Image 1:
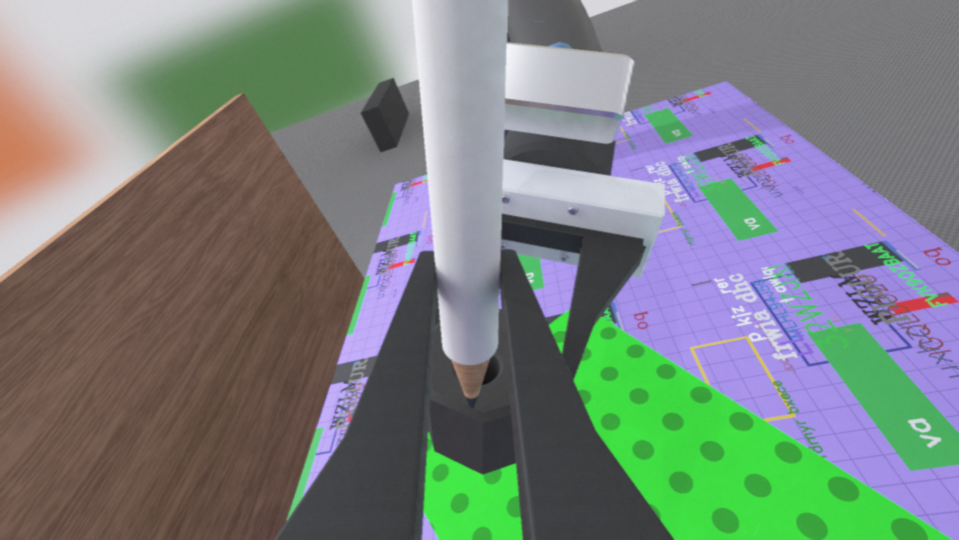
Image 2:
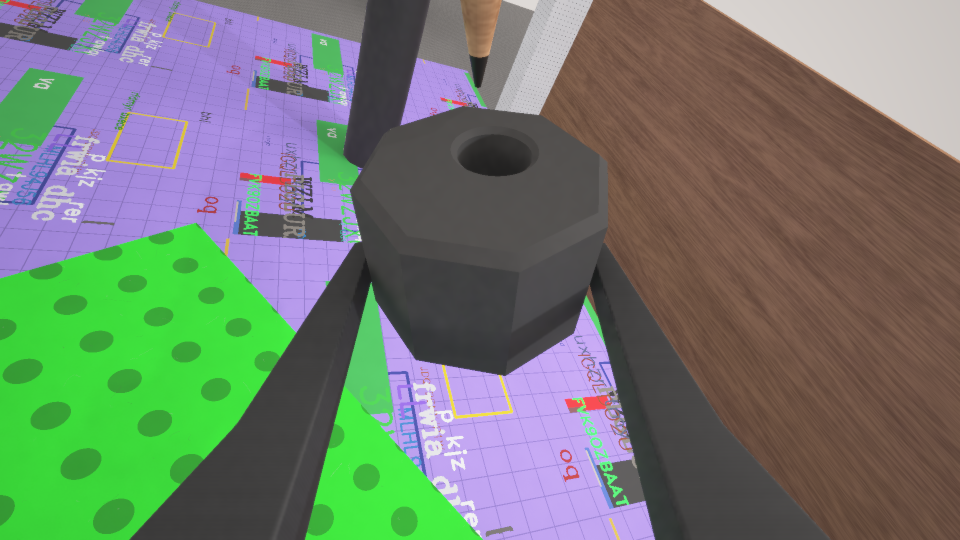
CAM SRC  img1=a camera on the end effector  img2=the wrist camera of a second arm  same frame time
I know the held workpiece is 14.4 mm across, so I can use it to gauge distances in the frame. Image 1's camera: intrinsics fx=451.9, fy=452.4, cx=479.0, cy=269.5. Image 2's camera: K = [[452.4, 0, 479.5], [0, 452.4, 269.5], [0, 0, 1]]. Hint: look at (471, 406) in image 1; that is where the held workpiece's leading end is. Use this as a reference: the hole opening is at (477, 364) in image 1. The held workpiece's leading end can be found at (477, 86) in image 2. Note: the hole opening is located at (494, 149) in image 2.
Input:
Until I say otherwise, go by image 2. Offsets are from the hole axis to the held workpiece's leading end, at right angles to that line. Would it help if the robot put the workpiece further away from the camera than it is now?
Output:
No
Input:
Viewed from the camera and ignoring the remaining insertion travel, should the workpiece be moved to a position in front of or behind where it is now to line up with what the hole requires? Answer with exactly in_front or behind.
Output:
in_front
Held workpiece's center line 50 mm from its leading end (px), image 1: (468, 281)
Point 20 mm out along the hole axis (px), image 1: (477, 323)
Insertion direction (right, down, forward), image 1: [0.00, 0.77, 0.64]
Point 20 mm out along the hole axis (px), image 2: (501, 46)
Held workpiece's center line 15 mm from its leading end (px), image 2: (480, 12)
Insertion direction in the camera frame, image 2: [-0.03, 0.67, 0.74]
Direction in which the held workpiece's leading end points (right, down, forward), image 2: [-0.04, 0.67, 0.74]
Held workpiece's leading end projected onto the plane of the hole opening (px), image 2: (477, 103)
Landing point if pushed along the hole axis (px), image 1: (472, 413)
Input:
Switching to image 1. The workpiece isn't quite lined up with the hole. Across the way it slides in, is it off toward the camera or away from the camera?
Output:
toward
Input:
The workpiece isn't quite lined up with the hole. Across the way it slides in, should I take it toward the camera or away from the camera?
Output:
away
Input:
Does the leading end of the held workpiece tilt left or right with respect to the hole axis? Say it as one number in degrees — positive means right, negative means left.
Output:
1
